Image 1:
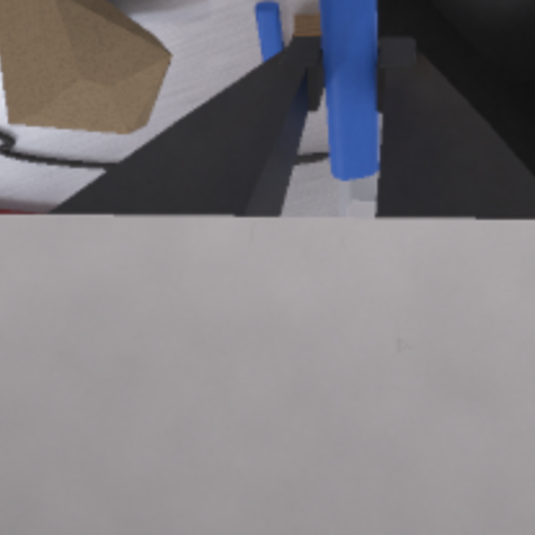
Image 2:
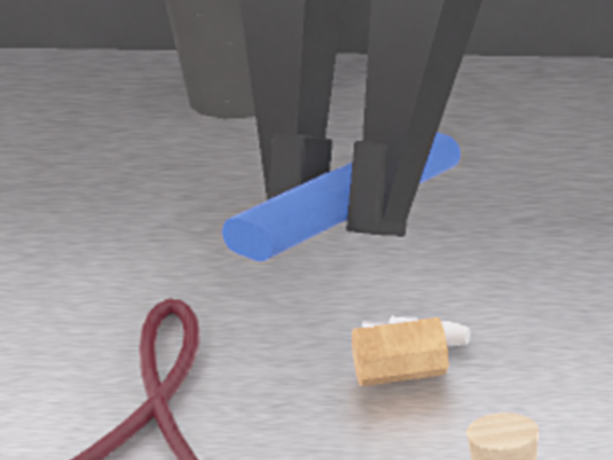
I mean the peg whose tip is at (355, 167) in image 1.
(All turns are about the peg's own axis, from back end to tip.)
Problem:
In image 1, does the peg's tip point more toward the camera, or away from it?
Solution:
away

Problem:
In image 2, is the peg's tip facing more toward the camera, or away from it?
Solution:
toward

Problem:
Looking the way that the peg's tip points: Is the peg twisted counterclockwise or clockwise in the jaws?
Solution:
counterclockwise

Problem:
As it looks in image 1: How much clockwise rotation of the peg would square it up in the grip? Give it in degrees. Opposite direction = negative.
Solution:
13
